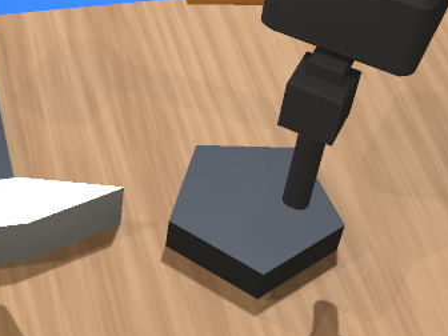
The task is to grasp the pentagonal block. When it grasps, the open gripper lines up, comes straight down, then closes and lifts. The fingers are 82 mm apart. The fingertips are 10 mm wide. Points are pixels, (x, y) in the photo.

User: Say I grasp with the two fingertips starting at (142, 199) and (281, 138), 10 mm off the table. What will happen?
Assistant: It slips out as the fingers close.
